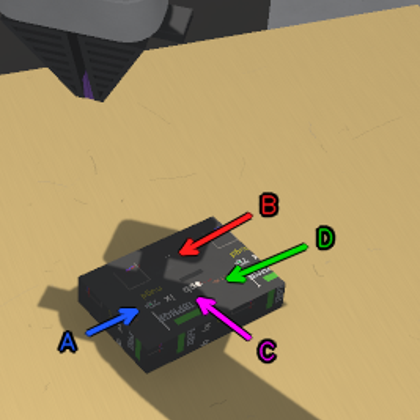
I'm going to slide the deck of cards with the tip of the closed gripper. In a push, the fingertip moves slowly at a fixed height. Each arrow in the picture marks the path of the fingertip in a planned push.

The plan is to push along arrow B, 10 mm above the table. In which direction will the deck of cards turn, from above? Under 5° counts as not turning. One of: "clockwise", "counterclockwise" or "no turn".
counterclockwise
